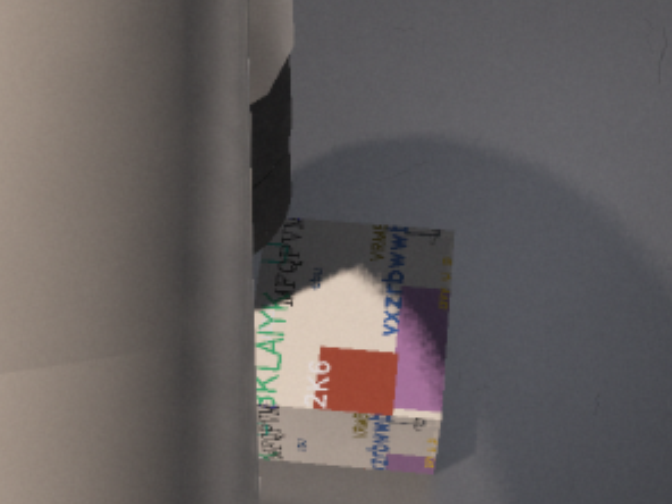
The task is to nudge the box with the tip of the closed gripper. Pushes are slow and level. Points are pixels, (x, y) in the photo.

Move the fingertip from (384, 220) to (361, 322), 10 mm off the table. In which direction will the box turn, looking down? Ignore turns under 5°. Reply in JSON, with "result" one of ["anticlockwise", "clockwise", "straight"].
{"result": "straight"}
